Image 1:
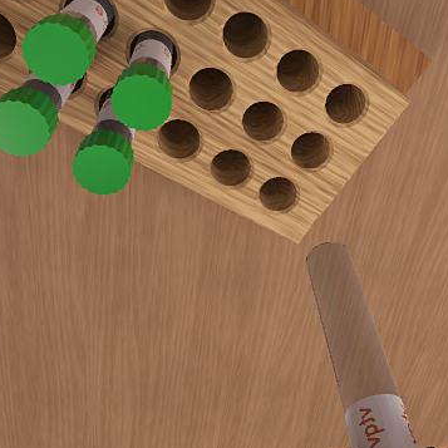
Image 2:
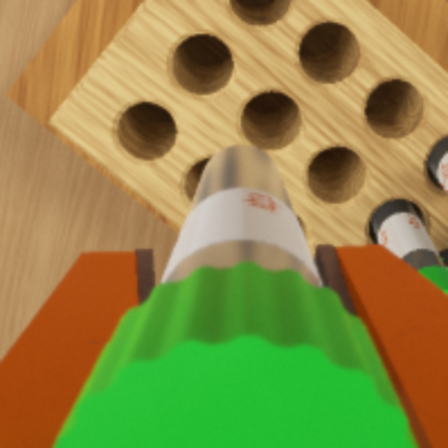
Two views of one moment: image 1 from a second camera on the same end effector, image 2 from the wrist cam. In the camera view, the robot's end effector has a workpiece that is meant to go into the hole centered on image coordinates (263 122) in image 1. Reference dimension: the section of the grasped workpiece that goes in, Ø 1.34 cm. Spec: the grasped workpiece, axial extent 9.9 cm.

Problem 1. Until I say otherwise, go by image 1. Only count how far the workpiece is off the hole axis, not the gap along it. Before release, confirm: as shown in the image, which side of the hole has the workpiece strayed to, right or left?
Right
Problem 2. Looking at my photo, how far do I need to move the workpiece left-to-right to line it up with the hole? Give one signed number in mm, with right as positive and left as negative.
-5.7 mm
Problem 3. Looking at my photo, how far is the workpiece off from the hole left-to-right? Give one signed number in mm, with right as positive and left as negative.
+5.7 mm
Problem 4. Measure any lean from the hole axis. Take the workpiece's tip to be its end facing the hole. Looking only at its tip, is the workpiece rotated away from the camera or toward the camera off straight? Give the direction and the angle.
Toward the camera, 11°
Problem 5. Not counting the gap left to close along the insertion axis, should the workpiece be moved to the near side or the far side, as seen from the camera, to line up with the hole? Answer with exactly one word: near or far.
near
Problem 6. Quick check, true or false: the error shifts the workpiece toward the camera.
False
